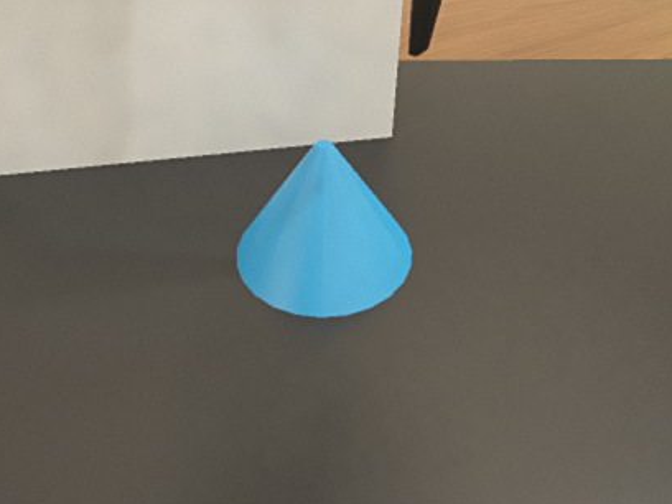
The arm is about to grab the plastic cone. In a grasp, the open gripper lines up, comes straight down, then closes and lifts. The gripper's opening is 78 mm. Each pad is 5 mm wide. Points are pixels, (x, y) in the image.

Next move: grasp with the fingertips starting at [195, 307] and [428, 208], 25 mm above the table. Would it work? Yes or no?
No
